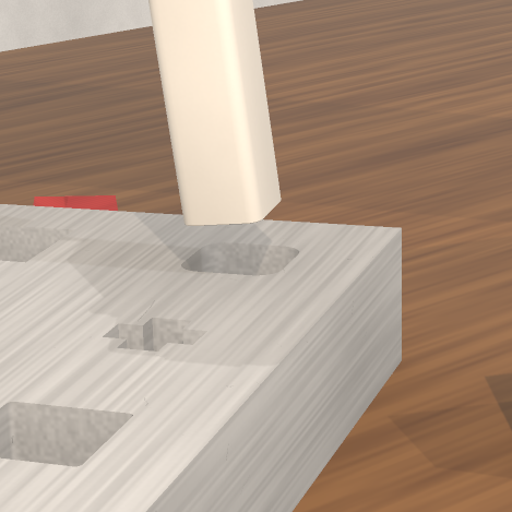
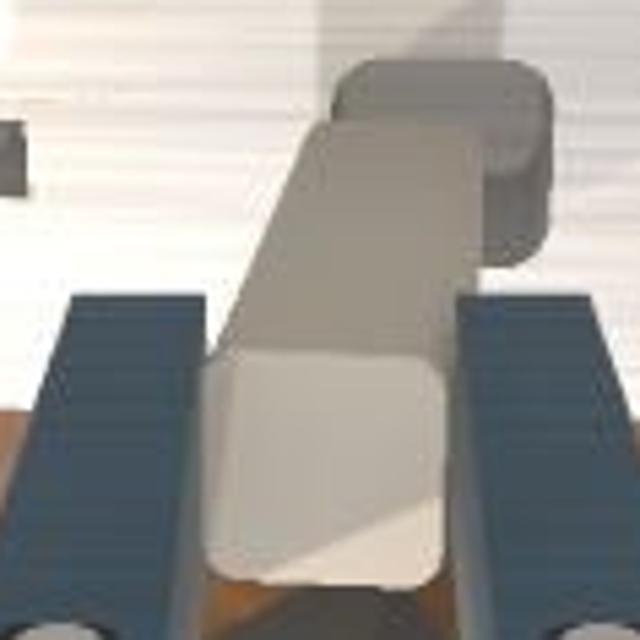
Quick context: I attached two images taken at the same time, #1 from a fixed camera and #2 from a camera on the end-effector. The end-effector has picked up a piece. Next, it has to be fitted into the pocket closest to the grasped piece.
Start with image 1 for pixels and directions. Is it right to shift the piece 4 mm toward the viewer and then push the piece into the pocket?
Not yet. That move goes the wrong way. Swing the piece's rear end 7° to the right, pivoting on its tip. Move the piece 4 mm away from the viewer. Then push it straight in.

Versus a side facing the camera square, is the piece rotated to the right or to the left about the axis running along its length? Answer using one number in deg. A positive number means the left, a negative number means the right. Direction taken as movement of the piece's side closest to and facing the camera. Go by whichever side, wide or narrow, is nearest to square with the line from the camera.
21
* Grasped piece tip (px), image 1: (233, 212)
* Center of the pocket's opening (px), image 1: (240, 258)
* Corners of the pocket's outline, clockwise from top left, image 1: (174, 269), (209, 241), (305, 247), (274, 277)
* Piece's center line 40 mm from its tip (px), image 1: (202, 12)
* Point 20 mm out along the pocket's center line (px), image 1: (237, 161)
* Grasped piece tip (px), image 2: (392, 209)
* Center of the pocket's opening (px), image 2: (441, 165)
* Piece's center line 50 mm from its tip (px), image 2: (343, 394)
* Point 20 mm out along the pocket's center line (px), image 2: (442, 245)
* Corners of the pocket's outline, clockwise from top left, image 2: (331, 57), (556, 59), (548, 269), (331, 266)
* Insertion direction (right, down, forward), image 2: [0.04, -0.44, 0.90]
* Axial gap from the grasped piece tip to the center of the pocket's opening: 11 mm
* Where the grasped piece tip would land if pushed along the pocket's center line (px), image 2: (394, 167)
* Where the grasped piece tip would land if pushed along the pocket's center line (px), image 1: (234, 264)
